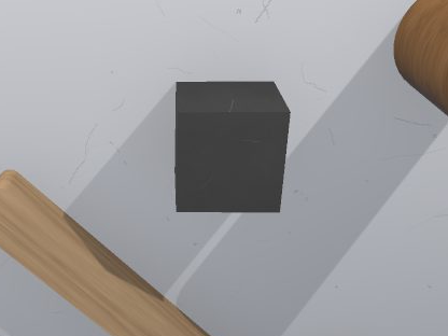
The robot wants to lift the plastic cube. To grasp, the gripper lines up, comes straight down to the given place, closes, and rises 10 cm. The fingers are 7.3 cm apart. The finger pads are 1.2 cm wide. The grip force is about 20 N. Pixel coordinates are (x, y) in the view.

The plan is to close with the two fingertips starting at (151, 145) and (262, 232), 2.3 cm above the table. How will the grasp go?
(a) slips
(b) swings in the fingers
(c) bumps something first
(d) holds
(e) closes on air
a
